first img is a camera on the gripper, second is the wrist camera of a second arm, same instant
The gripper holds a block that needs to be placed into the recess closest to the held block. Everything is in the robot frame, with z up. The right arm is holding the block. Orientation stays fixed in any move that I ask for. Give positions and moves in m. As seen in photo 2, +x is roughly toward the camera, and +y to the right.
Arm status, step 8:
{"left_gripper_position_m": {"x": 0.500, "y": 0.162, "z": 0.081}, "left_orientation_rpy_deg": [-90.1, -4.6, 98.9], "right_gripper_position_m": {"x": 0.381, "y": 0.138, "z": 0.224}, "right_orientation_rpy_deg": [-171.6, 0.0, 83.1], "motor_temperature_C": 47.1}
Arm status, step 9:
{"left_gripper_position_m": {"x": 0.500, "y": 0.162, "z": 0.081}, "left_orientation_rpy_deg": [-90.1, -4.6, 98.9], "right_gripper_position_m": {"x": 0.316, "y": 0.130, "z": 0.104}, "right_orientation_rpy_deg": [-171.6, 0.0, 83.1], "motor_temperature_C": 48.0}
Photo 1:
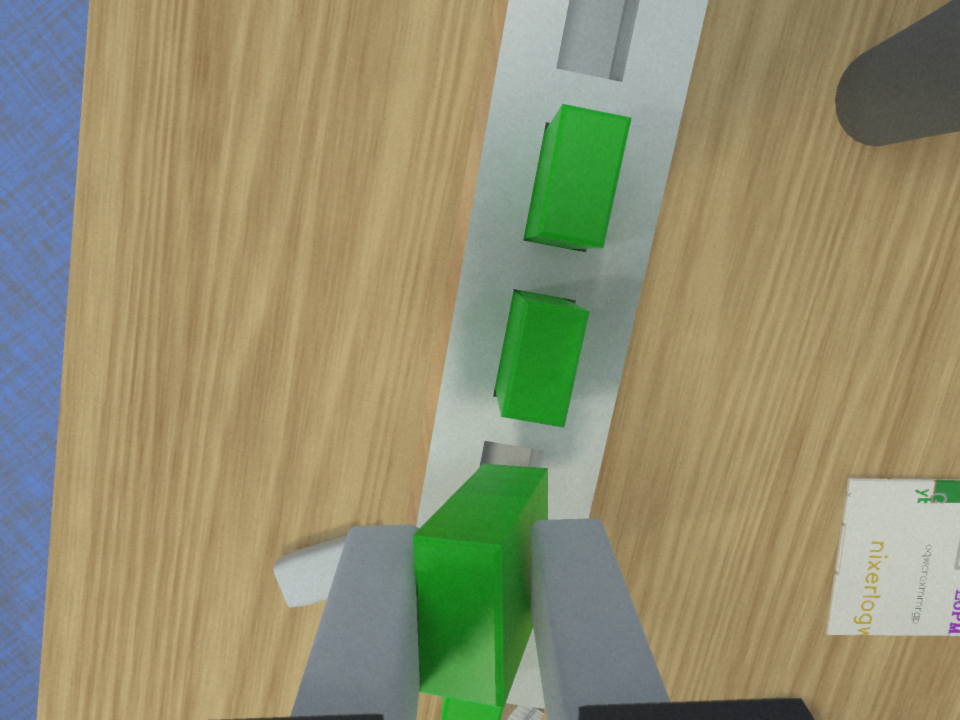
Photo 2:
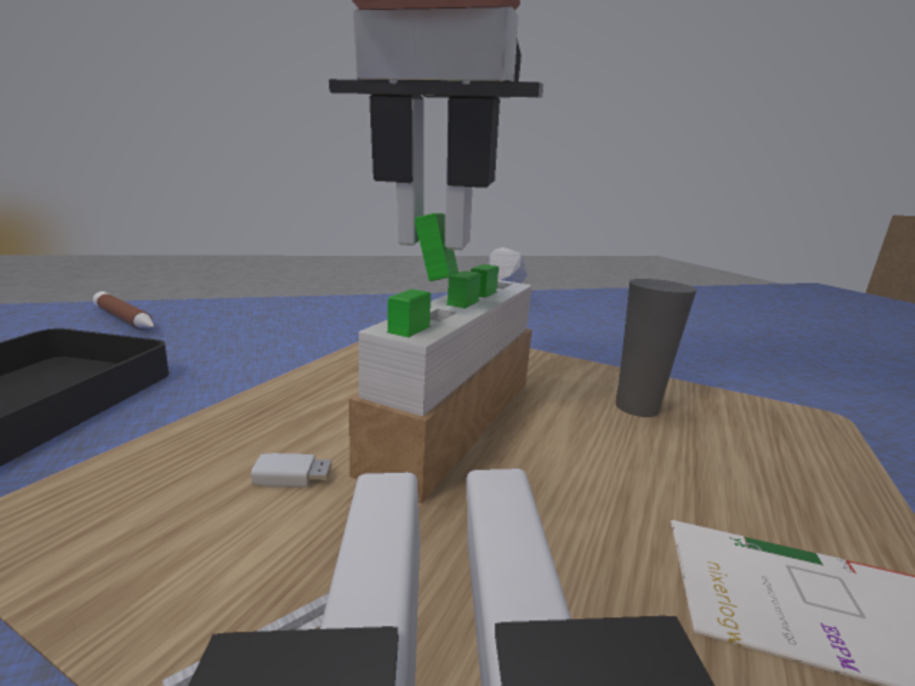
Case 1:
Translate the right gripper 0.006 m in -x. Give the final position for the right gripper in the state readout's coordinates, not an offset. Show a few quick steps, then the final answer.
Now at {"x": 0.316, "y": 0.130, "z": 0.104}
Move by {"x": -0.006, "y": 0.000, "z": 0.000}
x: 0.316 - 0.006 = 0.310
y: 0.130 + 0.000 = 0.130
z: 0.104 + 0.000 = 0.104
Final answer: {"x": 0.310, "y": 0.130, "z": 0.104}
